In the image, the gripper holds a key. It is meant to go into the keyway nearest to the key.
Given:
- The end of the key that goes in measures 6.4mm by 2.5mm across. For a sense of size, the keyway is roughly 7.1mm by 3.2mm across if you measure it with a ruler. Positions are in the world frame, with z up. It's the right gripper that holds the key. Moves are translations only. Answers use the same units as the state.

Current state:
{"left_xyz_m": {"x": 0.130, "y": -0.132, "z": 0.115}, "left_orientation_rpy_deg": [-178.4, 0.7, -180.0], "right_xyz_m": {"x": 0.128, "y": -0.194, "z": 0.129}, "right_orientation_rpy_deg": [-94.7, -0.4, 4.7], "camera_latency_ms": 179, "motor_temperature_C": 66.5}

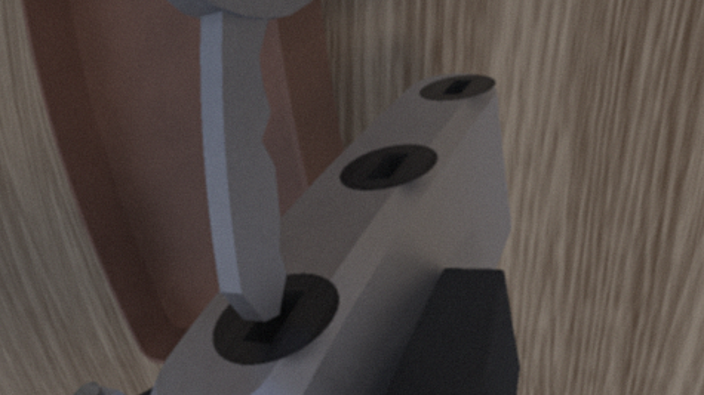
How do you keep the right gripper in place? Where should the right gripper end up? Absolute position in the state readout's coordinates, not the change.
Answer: {"x": 0.128, "y": -0.194, "z": 0.129}
